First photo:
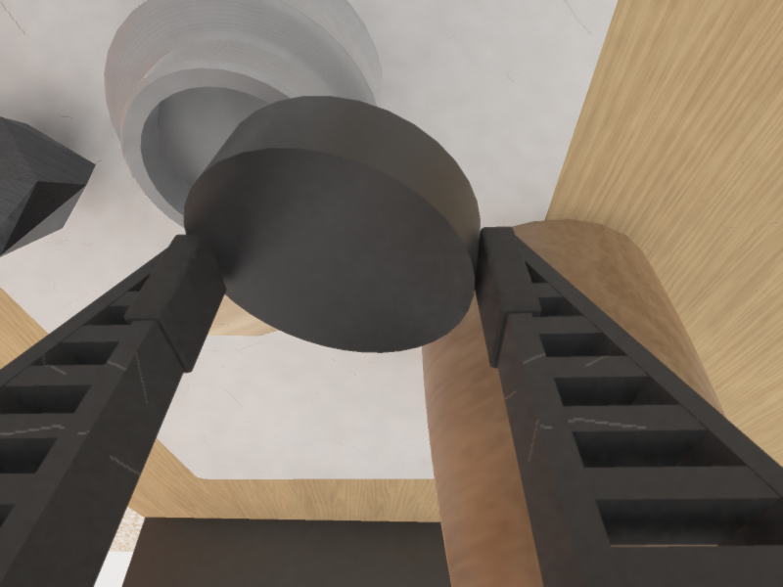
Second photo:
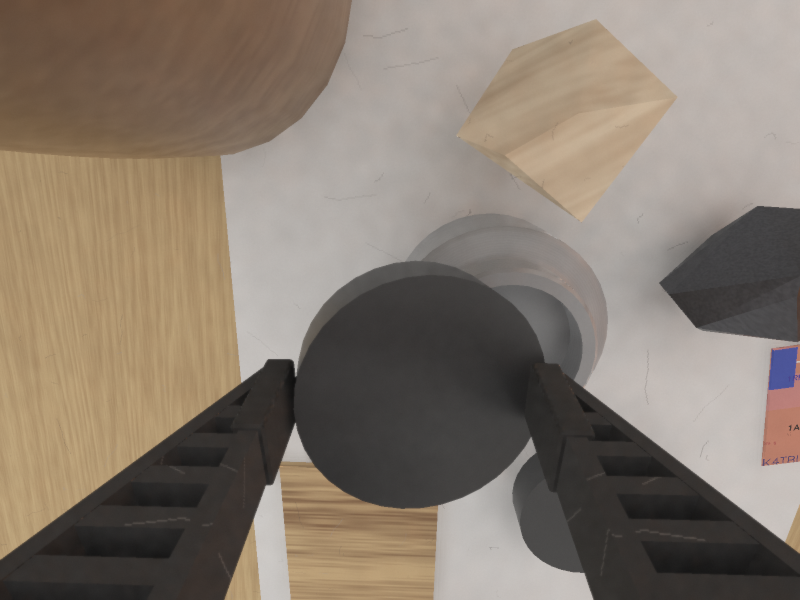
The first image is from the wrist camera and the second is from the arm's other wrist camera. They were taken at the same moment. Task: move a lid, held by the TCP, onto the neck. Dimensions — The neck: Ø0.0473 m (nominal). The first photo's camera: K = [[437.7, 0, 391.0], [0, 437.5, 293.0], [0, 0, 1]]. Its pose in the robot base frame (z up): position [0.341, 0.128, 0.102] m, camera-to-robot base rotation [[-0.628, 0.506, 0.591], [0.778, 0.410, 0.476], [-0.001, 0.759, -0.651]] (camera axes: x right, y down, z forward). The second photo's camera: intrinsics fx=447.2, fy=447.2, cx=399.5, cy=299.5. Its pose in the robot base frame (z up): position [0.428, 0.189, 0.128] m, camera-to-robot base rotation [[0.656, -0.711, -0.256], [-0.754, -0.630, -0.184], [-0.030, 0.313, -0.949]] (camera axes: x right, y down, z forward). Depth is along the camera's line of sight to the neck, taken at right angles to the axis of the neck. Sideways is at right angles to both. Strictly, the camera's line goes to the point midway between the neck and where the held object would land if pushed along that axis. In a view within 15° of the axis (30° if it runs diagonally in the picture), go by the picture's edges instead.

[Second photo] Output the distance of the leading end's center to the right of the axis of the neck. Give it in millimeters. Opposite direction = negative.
-23.8
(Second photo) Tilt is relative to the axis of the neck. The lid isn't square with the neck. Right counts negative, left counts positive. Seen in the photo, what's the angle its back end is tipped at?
-11°
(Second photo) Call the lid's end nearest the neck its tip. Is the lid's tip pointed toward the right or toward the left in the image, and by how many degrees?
Toward the left, 11°
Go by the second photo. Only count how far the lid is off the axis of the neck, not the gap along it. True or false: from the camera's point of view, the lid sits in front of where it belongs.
True
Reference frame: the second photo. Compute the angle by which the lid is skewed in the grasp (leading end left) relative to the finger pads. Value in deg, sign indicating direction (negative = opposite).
11
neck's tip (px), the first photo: [236, 175]
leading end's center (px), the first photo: [347, 222]
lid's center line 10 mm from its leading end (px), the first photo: [334, 258]
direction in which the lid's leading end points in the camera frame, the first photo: [0.19, -0.77, 0.60]
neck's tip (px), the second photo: [507, 355]
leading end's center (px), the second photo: [412, 370]
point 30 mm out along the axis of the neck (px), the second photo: [537, 420]
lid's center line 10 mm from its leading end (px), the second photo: [421, 390]
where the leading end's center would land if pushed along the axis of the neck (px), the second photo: [412, 346]
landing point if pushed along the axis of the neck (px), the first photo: [352, 181]
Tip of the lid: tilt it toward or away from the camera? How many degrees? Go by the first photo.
Away, 6°
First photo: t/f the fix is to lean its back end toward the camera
true
